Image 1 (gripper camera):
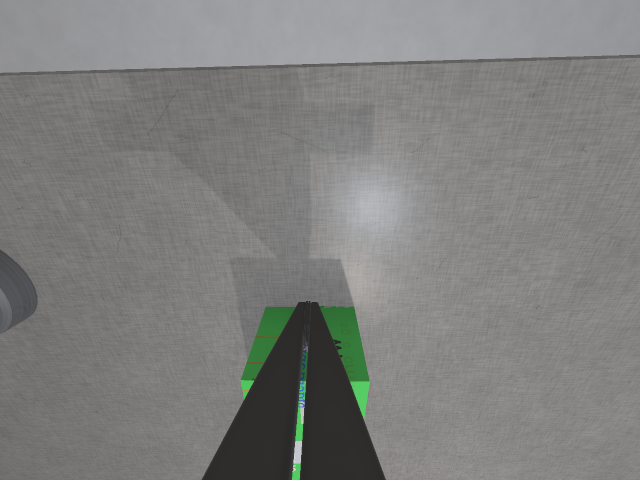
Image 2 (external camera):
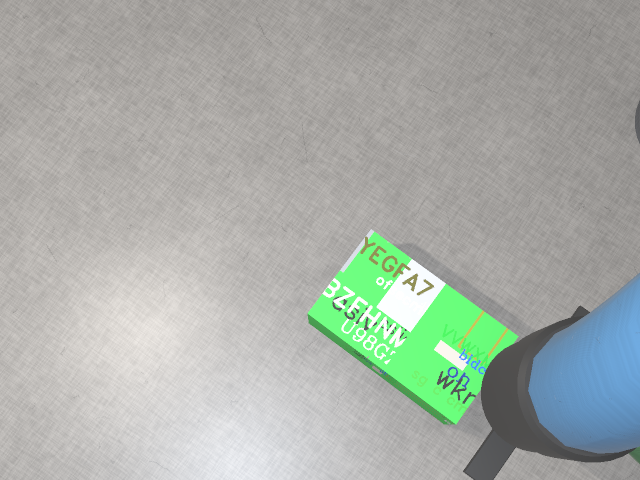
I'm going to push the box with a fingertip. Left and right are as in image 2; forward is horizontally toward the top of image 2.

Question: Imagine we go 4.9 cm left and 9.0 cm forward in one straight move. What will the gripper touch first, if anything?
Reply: The box
